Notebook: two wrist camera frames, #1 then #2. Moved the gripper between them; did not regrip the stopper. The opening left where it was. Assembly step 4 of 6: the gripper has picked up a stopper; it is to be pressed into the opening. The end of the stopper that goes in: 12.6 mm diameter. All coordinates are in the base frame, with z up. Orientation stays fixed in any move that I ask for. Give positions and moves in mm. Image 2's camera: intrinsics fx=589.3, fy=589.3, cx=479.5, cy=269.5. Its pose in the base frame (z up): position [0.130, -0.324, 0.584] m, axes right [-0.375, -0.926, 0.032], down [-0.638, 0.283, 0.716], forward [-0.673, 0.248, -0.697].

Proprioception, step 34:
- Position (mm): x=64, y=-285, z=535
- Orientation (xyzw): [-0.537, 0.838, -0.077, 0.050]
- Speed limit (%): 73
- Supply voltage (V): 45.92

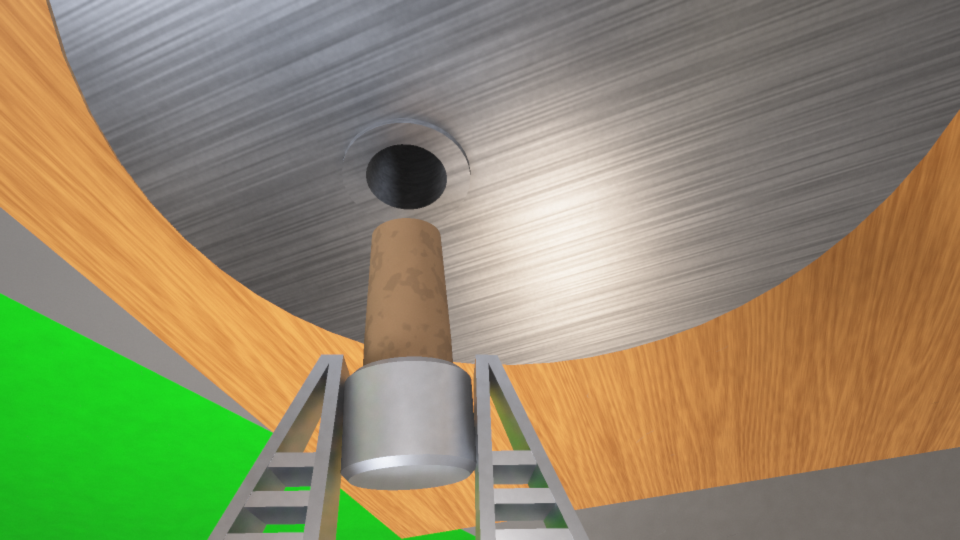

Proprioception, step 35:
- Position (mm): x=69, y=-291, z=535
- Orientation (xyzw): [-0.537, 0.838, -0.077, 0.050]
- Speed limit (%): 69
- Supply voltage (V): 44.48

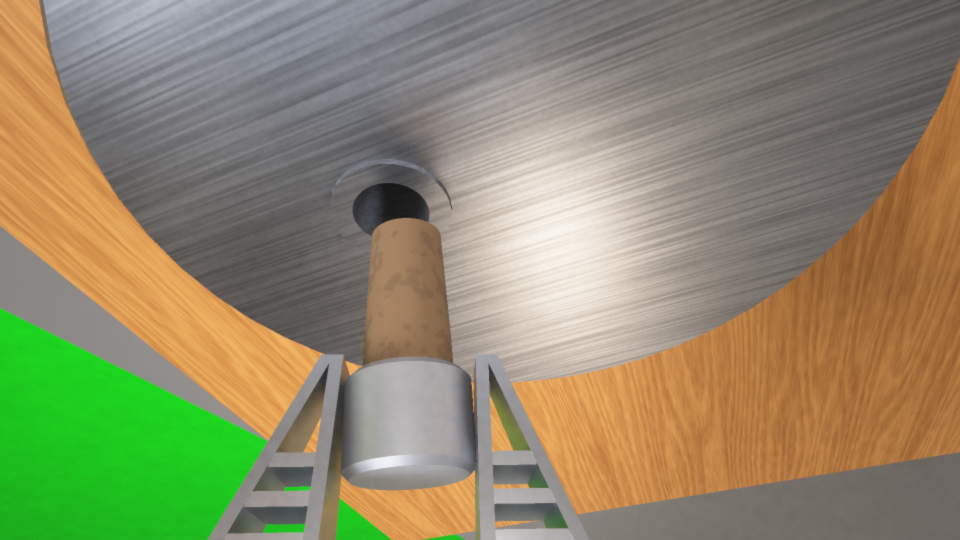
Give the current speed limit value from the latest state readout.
69%
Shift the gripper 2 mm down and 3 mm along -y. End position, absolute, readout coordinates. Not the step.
x=69, y=-294, z=533
